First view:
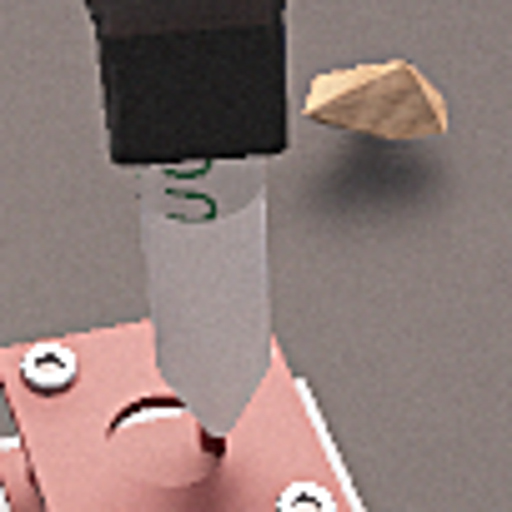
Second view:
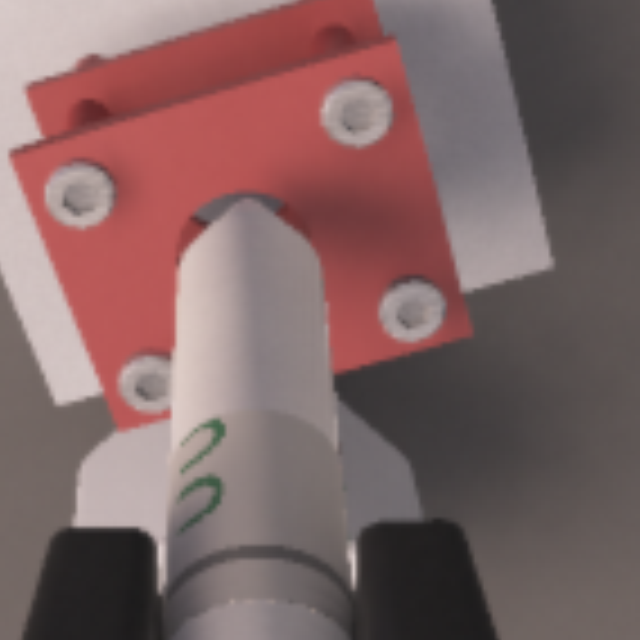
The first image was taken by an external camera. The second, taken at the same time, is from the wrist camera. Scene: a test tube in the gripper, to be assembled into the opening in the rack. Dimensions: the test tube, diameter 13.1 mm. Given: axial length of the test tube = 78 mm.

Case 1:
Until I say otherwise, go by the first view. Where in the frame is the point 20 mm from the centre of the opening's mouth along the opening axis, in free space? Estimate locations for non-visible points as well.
(176, 324)
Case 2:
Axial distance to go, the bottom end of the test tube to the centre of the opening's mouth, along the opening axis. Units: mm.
2.8 mm
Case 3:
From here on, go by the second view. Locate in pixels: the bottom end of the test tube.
(248, 213)
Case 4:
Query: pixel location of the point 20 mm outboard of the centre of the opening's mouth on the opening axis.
(256, 354)
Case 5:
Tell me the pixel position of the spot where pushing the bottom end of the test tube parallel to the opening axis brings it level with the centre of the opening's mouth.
(246, 201)
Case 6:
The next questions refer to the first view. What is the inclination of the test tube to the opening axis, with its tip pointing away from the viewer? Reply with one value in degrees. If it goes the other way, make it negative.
-2
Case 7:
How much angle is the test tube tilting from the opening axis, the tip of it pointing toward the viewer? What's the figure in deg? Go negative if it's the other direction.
2
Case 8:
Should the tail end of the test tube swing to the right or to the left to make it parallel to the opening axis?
Right
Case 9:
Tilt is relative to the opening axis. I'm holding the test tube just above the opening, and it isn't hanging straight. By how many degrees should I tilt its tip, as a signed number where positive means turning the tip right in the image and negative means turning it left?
-7°
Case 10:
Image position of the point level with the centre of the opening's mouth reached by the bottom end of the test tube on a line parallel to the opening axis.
(217, 442)
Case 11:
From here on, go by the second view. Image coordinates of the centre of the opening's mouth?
(244, 254)
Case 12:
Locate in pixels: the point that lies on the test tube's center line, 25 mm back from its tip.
(252, 368)
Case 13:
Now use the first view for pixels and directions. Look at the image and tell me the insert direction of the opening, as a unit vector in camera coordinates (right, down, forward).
[-0.03, 0.69, 0.73]
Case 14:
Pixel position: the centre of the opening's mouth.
(167, 439)
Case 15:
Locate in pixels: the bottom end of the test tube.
(219, 426)
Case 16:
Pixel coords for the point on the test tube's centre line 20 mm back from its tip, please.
(209, 305)
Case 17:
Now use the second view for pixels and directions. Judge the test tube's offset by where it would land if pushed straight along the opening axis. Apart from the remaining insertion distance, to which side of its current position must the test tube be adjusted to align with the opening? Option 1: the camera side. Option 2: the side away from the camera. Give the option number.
2
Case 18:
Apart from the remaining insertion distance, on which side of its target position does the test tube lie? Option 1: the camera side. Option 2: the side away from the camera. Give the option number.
1
